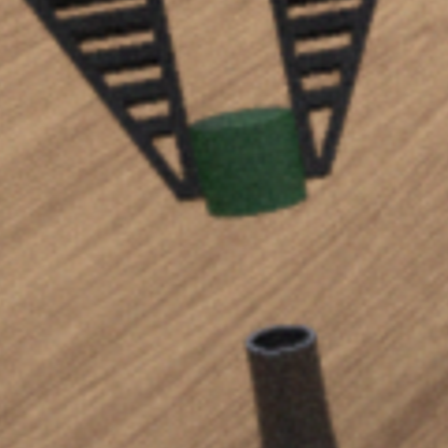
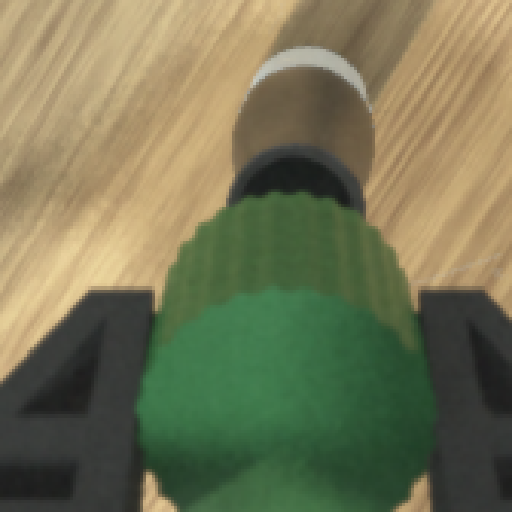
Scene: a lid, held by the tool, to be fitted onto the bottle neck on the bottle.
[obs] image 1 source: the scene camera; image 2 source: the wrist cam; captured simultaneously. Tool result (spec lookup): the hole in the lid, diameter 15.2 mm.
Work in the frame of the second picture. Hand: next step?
Tilt the lid's rear end 9 degrees up in the image, pivoting on its leading end. Move the lid 2 mm up in the image. Then slide it straight on.
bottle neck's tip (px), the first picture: (280, 338)
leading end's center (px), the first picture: (258, 205)
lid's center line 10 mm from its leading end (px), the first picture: (247, 154)
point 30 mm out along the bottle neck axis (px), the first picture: (256, 193)
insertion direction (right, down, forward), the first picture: [0.07, 0.85, 0.52]
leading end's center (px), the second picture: (286, 309)
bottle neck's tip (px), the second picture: (295, 214)
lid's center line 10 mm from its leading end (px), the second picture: (286, 372)
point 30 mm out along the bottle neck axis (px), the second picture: (285, 300)
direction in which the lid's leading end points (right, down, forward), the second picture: [0.00, -0.23, 0.97]
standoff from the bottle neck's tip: 27 mm
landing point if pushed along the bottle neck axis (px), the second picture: (295, 230)
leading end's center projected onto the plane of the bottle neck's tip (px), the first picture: (279, 334)
